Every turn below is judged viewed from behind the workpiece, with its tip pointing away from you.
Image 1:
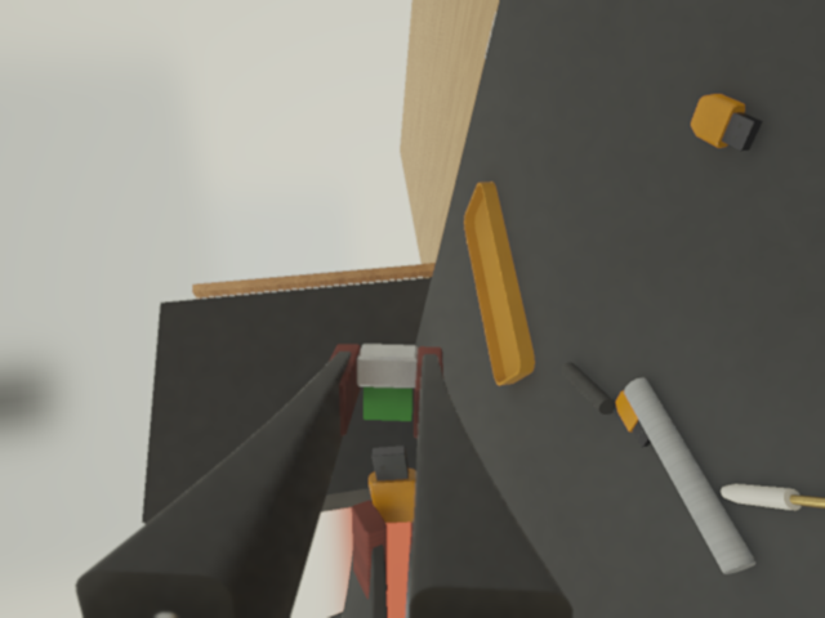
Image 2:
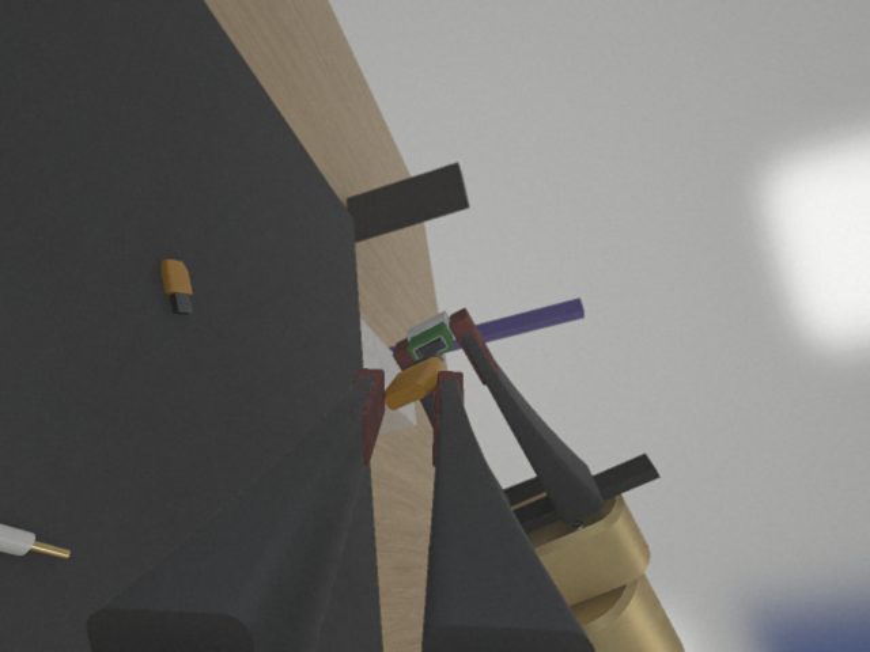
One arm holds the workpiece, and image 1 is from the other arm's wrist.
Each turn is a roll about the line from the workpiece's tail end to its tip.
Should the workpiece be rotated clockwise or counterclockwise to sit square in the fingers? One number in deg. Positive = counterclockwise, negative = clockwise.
-30
